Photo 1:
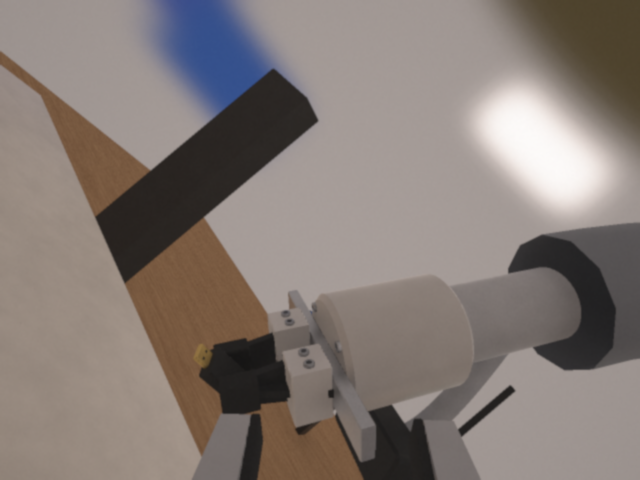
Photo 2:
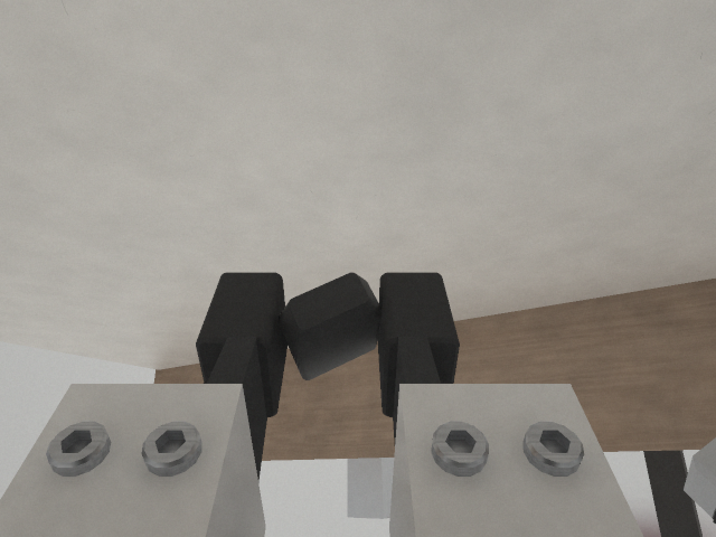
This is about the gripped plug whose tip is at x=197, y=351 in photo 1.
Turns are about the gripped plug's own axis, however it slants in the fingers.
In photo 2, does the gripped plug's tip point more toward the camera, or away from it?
away
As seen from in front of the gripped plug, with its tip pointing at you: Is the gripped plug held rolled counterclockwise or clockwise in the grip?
clockwise
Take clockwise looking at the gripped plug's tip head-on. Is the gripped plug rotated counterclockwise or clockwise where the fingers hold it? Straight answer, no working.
clockwise
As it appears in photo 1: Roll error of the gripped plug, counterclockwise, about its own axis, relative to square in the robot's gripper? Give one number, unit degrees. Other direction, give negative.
-26
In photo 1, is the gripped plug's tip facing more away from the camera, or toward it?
toward
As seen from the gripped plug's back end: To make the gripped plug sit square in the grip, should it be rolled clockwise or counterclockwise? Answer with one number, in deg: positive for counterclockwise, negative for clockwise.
-26
